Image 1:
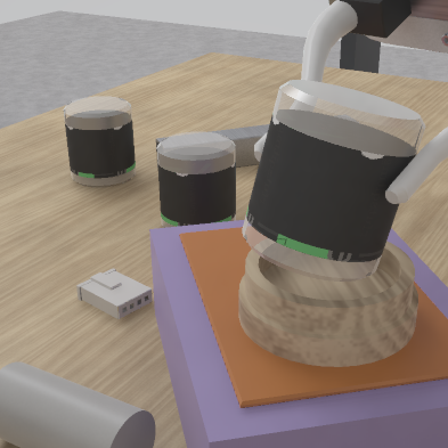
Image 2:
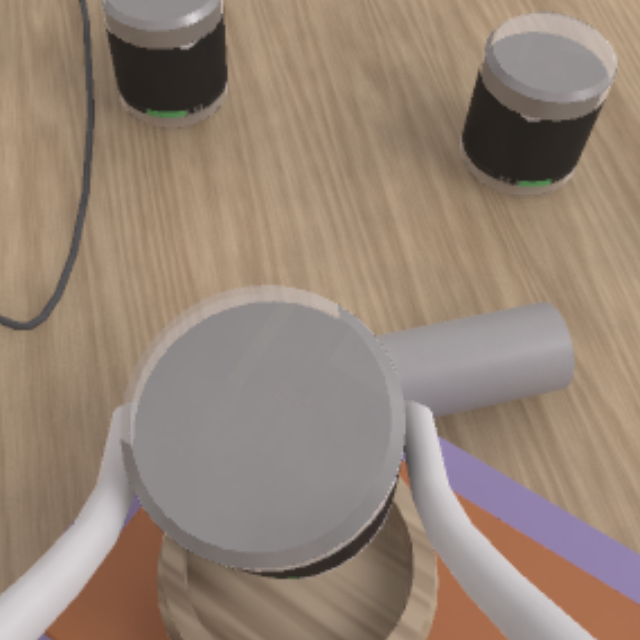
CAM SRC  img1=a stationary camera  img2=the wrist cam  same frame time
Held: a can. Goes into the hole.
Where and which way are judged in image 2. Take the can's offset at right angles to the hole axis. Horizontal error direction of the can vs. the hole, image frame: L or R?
L
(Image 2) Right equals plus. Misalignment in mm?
-3 mm
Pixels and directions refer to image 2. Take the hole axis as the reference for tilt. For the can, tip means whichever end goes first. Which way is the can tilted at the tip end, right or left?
Right
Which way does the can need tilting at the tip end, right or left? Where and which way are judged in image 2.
Left
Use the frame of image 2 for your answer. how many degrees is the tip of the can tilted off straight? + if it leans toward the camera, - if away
-14°
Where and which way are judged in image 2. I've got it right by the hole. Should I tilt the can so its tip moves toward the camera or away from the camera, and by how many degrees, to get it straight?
Tip toward the camera, 14°
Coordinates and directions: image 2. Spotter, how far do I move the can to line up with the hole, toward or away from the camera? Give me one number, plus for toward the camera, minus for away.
+13 mm
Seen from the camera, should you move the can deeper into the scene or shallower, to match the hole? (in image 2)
Shallower
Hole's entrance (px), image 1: x=329, y=263
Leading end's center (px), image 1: x=307, y=253
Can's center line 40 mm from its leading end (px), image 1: x=347, y=119
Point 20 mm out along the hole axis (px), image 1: x=332, y=204
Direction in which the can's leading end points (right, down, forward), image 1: [-0.23, 0.90, 0.38]
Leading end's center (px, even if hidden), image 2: x=289, y=468
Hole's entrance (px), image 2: x=298, y=555
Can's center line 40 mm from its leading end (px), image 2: x=263, y=425
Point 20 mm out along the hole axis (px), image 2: x=301, y=519
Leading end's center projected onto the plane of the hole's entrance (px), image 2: x=288, y=487
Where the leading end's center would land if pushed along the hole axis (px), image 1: x=306, y=281
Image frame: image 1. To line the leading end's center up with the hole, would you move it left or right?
Right
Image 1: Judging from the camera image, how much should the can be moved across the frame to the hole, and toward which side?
7 mm toward the right
